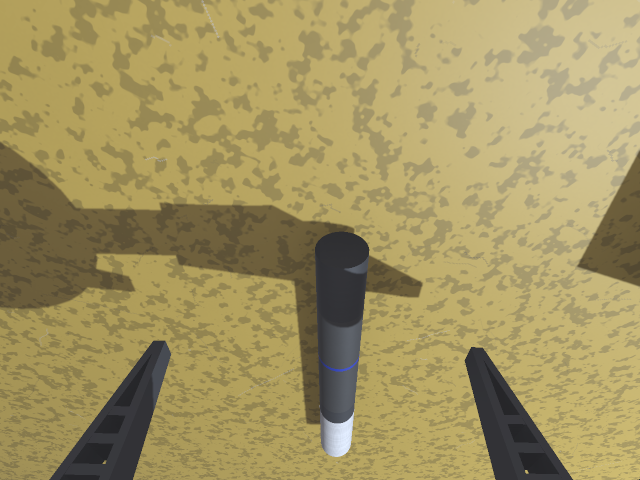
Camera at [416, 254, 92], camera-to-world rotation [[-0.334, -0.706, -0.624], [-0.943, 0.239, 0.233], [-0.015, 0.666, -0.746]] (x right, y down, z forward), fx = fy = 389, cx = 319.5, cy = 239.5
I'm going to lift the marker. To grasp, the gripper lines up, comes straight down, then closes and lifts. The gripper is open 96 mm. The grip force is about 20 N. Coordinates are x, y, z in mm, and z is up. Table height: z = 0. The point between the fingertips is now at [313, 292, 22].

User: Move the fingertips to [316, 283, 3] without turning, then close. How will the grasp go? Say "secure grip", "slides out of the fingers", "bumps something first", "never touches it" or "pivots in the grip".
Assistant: secure grip

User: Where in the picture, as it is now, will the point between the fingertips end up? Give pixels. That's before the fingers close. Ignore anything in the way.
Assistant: [341, 294]

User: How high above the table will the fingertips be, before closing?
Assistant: 3 mm

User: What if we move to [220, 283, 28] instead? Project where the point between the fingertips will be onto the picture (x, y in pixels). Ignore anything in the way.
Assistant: [405, 467]
